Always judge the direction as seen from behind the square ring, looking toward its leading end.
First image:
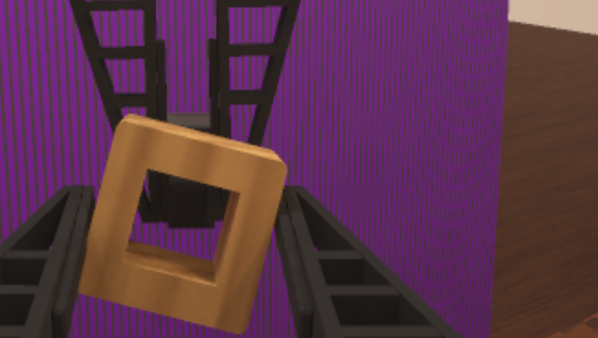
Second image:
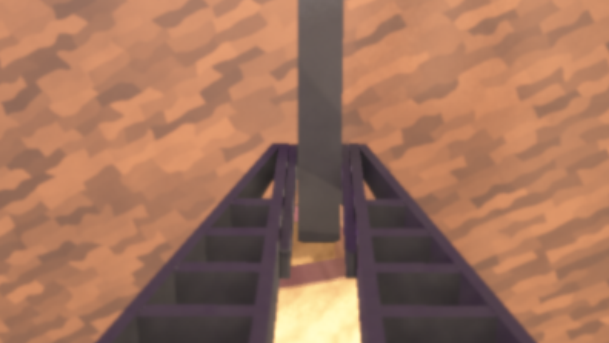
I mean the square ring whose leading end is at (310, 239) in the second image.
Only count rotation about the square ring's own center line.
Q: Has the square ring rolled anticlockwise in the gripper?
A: No
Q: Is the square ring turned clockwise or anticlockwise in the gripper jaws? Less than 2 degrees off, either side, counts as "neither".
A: Clockwise
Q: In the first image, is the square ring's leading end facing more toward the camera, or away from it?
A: Away
